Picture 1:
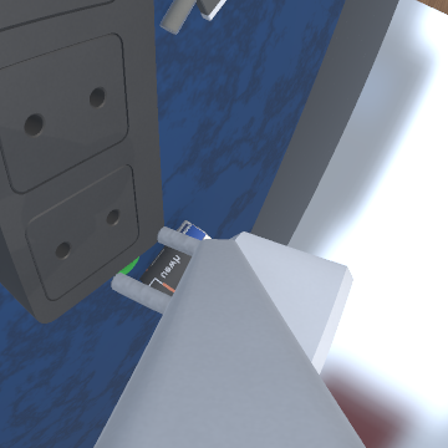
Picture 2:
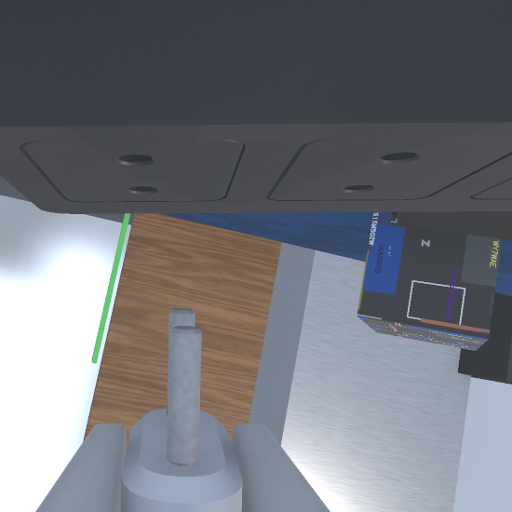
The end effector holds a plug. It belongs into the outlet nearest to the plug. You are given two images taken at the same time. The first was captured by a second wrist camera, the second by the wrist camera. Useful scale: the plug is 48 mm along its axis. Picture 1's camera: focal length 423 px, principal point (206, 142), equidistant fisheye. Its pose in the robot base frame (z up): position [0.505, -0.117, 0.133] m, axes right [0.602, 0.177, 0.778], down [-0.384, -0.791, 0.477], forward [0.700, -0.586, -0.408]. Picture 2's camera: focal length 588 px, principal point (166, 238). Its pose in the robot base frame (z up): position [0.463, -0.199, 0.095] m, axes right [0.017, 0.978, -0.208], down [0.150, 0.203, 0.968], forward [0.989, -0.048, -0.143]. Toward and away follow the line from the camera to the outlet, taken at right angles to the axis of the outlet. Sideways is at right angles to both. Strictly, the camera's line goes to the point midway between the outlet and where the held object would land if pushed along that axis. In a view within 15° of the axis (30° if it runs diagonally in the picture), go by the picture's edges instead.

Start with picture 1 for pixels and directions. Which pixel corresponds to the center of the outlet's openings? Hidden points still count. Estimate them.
(89, 233)
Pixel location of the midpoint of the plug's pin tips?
(139, 256)
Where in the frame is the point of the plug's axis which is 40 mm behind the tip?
(298, 320)
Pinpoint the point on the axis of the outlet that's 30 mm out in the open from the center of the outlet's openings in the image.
(169, 285)
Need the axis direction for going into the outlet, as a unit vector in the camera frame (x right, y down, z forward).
[-0.80, -0.30, 0.52]
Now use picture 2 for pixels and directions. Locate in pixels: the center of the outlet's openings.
(139, 176)
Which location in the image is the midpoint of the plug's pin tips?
(183, 317)
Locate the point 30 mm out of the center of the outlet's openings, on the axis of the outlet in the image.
(138, 366)
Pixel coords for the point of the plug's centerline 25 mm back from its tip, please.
(179, 480)
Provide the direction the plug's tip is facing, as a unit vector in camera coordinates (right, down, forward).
[0.02, -1.00, -0.01]
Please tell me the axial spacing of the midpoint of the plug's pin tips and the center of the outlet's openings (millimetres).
23 mm
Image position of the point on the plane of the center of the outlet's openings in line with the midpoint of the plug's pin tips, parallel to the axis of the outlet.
(182, 173)
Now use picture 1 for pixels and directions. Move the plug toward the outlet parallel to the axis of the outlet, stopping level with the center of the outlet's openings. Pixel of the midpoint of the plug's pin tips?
(80, 218)
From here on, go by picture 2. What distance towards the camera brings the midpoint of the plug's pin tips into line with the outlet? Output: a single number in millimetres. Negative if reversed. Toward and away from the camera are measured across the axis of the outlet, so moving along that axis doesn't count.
-2
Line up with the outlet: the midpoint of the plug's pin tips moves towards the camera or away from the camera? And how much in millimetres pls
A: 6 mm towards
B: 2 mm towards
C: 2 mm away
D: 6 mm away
C
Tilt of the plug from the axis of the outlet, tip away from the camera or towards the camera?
towards
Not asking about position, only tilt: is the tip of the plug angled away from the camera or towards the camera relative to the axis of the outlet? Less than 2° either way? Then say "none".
towards
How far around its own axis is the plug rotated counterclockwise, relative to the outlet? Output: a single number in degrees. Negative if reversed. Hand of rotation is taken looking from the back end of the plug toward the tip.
-1
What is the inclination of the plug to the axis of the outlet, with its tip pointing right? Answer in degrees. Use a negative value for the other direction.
+1
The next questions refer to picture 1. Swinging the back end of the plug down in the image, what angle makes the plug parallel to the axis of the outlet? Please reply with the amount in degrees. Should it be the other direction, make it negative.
+7
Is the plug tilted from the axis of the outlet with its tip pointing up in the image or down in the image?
down
